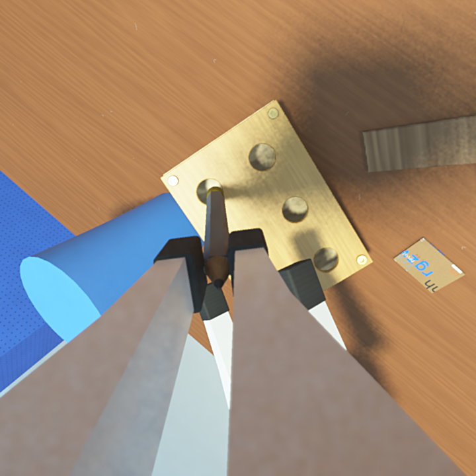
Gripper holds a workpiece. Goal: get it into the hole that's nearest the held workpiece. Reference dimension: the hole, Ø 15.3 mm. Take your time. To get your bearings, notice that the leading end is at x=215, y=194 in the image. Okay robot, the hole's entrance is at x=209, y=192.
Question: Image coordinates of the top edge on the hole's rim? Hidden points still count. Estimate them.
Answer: x=209, y=178

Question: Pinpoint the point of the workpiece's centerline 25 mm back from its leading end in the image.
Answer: x=215, y=204

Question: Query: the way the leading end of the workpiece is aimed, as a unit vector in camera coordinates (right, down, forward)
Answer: [-0.06, -0.32, 0.94]

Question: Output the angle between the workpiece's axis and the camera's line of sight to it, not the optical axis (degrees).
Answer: 12.2

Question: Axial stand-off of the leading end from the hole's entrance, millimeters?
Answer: Hard to tell from nearly end-on: about 0 to 22 mm. A side view would help.

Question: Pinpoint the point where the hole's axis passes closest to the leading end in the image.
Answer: x=209, y=192

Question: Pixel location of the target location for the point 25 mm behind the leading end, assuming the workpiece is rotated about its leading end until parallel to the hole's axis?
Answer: x=212, y=199

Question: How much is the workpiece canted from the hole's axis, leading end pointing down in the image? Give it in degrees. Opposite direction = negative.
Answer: -6.4

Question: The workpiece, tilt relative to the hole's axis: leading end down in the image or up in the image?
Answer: Up

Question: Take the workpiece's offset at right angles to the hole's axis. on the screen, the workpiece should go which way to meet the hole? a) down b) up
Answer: b

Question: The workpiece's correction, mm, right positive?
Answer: -3.4 mm

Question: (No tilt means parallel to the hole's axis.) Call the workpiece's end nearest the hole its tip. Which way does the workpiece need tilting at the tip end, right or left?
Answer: Right
